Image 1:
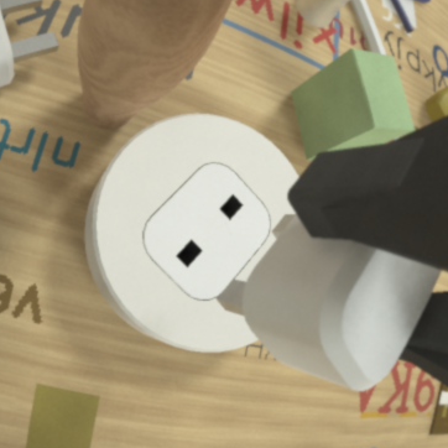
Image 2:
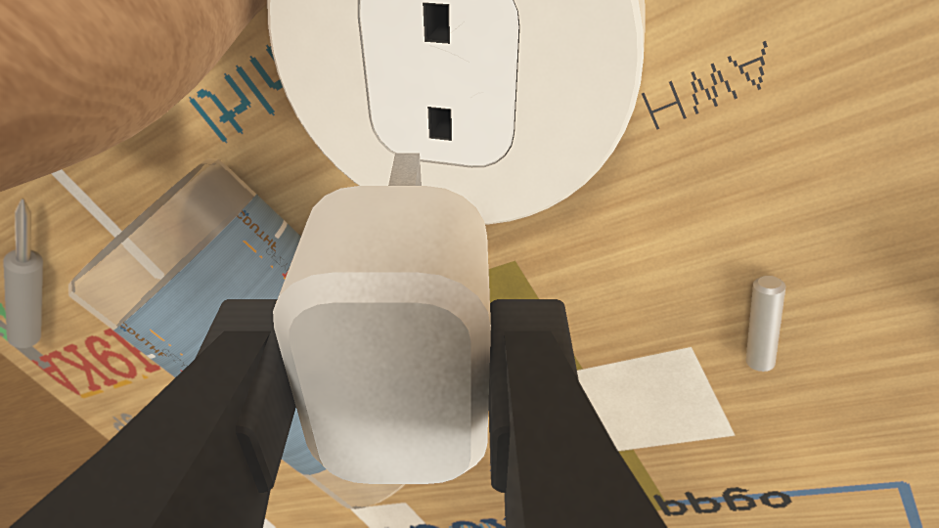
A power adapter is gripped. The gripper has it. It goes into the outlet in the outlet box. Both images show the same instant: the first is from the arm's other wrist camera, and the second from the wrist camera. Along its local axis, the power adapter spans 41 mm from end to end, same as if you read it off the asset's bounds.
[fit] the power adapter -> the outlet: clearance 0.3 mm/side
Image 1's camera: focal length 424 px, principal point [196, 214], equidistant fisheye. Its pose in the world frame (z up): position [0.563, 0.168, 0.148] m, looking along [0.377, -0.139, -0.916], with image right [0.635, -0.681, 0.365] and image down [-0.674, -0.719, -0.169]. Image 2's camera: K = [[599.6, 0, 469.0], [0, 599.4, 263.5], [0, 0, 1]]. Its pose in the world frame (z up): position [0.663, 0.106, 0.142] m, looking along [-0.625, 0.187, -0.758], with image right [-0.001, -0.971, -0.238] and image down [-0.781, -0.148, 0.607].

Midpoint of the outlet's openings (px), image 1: [211, 229]
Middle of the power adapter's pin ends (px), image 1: [255, 260]
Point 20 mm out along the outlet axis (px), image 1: [239, 219]
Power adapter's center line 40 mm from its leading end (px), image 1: [401, 278]
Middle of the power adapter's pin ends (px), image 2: [412, 223]
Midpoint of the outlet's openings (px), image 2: [438, 76]
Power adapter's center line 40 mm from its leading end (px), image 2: [389, 401]
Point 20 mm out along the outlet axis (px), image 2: [409, 115]
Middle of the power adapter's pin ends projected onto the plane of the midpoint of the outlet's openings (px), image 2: [463, 131]
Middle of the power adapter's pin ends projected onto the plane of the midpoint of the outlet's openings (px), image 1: [198, 268]
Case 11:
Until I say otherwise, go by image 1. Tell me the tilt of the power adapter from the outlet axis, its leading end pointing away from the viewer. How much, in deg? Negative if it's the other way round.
-8
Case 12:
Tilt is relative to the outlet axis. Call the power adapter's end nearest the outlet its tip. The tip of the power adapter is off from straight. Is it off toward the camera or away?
toward
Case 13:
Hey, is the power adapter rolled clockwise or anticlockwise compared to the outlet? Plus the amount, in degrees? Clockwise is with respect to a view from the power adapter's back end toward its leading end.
0 deg
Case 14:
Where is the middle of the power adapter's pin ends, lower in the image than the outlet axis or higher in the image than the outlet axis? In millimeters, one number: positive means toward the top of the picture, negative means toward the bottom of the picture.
-11.2
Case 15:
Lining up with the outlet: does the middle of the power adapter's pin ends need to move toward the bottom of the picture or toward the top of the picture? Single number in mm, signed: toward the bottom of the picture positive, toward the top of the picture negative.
-11.2
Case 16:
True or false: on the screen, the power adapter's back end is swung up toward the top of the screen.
False
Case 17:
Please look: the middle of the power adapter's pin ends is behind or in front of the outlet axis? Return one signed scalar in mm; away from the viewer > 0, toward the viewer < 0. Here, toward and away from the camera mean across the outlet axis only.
-7.5
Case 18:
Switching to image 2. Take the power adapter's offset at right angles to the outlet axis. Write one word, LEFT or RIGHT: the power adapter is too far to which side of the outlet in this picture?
RIGHT
